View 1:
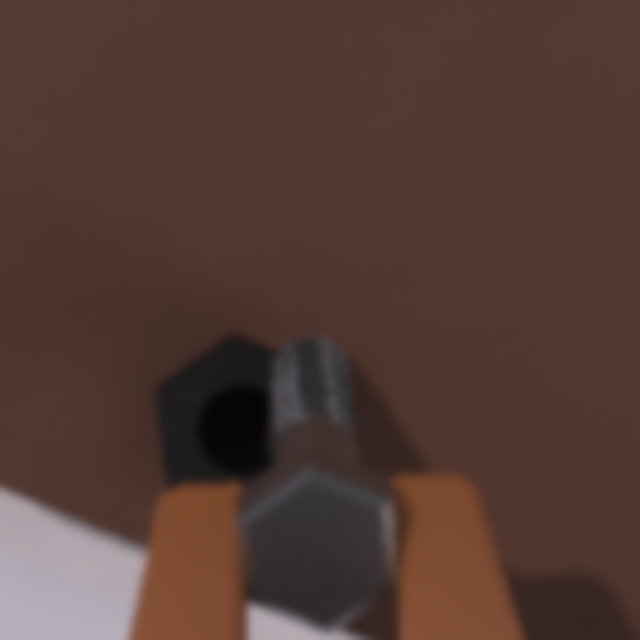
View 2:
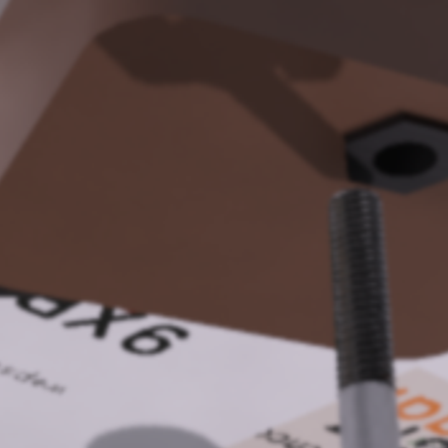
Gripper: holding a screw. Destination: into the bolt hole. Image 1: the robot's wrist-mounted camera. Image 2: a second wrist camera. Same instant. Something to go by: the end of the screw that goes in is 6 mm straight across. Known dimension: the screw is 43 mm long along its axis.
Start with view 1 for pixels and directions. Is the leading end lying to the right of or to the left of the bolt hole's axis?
Right
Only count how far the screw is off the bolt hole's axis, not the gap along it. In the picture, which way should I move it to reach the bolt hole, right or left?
left
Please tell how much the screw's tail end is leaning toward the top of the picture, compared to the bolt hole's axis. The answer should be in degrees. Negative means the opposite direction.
-0.8
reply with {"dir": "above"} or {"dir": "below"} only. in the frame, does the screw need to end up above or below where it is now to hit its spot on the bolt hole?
{"dir": "below"}
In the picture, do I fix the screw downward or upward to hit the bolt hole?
Fix it downward in the picture.
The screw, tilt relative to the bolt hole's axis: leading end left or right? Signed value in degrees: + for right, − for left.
-0.1
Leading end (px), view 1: (311, 372)
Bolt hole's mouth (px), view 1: (243, 430)
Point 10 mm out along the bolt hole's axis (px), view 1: (241, 466)
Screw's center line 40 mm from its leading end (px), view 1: (317, 539)
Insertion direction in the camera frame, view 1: [-0.06, -0.23, 0.97]
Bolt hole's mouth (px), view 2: (405, 159)
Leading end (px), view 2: (354, 201)
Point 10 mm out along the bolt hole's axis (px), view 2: (412, 242)
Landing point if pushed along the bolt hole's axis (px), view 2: (353, 184)
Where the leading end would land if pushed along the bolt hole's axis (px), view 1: (311, 366)
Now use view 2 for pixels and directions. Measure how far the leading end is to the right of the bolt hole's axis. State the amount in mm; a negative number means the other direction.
-5.8
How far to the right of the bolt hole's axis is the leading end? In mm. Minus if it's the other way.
-5.8
